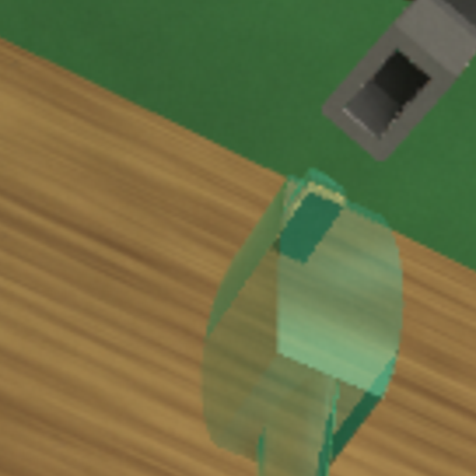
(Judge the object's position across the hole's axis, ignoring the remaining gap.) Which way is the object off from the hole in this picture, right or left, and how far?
Left, 4.7 mm

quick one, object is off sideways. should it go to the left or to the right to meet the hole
to the right

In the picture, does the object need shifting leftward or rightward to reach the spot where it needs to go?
It needs shifting rightward.

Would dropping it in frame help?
No

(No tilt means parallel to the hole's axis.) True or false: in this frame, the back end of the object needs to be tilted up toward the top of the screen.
True

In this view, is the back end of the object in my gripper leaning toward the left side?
No

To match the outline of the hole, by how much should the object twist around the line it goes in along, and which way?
Clockwise, 6°.
